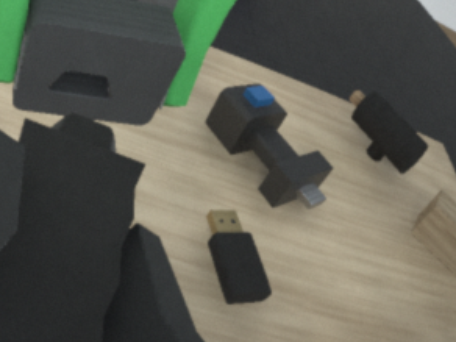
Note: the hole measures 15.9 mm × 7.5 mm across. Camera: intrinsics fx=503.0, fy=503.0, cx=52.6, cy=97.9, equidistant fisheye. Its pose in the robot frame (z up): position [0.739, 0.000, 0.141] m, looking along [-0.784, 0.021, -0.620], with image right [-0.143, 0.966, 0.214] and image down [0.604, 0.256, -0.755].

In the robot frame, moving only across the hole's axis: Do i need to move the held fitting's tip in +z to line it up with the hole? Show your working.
Move right ≈ 0.0 mm, along [-0.16, 0.93, 0.33]
Move away from the camera ≈ 7.1 mm, along [-0.17, 0.30, -0.94]
z: 0.0 × 0.33 + 7.1 × -0.94 = -6.7 mm
Final answer: no

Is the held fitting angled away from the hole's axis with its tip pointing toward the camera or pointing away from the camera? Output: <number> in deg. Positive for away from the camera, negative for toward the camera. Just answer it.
6

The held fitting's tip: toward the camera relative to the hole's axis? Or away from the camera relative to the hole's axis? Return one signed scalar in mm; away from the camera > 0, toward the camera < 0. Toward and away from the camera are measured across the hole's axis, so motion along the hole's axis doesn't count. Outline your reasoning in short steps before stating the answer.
Tip at (87, 129), hole at (82, 85)
Gap along the axis ≈ 20.3 mm
Pushed straight in, it lands at (80, 63)
Its miss has a component of 21.3 px toward the camera
Scale that way ≈ 2.98 px/mm
Offset = 21.3 / 2.98 = 7.1 mm
Final answer: -7.1

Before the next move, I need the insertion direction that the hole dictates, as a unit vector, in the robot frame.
[-0.97, -0.20, 0.11]

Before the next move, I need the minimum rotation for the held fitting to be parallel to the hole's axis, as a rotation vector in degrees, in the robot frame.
[2, 0, 18]

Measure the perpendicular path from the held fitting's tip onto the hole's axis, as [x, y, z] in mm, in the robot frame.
[-1.2, 2.2, -6.7]

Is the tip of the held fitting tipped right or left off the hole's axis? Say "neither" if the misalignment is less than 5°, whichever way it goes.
right
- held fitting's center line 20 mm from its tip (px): (62, 204)
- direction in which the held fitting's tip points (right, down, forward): [0.28, -0.65, 0.71]
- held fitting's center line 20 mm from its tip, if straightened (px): (95, 212)
